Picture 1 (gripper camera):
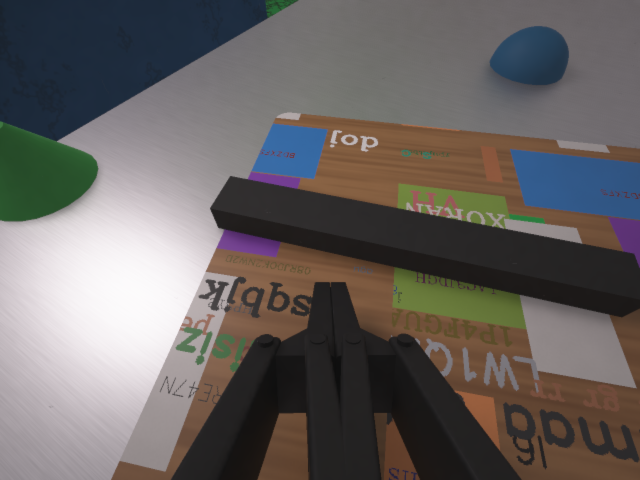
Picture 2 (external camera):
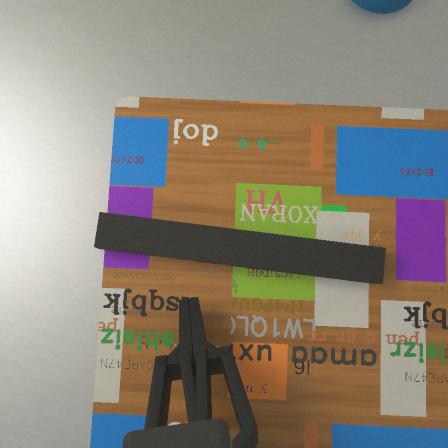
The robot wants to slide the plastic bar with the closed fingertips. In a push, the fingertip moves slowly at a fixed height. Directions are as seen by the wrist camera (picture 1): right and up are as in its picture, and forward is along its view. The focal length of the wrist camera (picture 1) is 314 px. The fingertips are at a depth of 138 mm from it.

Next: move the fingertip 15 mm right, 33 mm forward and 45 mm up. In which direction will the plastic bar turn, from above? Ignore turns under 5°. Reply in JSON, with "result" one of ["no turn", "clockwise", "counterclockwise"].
{"result": "clockwise"}

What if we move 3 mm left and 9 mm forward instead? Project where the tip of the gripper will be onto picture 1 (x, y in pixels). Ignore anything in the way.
(323, 299)

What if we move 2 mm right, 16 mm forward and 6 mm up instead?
(334, 285)

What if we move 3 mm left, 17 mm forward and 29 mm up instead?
(322, 237)
